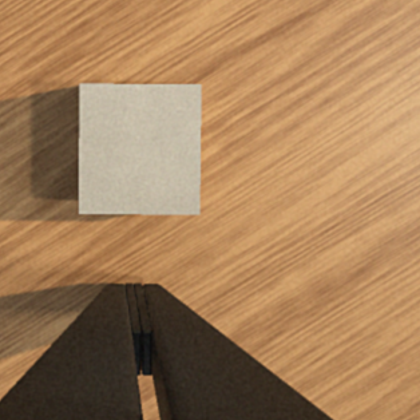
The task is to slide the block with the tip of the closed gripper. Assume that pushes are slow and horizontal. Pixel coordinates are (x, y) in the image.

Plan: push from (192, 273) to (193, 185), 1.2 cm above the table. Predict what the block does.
It slides, and turns counterclockwise by about 15° (seen from above).
